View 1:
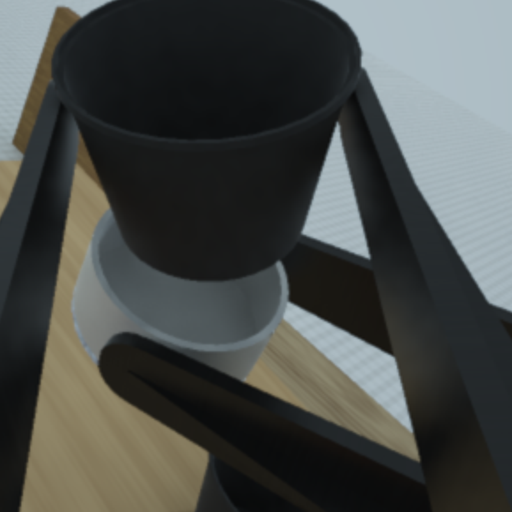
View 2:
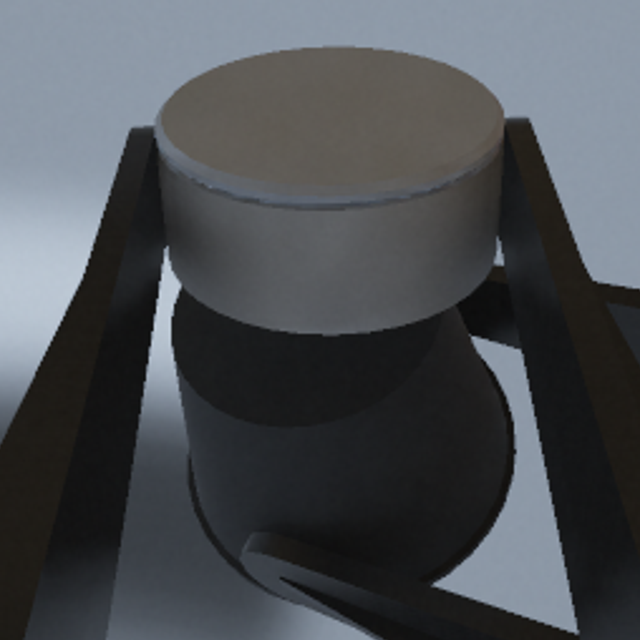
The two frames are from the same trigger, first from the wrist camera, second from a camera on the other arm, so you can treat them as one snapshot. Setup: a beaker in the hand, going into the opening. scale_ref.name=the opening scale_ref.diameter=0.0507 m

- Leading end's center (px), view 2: (304, 305)
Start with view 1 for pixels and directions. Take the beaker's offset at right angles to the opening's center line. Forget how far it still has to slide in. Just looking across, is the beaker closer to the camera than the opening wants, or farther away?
farther away
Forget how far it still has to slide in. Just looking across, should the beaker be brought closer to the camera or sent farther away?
closer
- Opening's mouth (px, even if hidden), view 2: (331, 237)
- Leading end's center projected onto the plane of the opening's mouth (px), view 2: (302, 232)
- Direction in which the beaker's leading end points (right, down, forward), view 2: [-0.18, -0.68, -0.71]
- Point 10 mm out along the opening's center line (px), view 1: (203, 237)
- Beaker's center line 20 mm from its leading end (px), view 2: (324, 368)
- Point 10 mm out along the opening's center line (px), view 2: (333, 287)
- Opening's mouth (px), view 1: (191, 262)
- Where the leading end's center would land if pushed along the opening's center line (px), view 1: (193, 248)
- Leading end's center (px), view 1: (211, 210)
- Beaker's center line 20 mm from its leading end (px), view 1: (208, 150)
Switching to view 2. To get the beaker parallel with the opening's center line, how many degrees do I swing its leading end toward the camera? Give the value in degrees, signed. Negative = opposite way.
-18
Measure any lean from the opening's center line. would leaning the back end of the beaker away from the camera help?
no
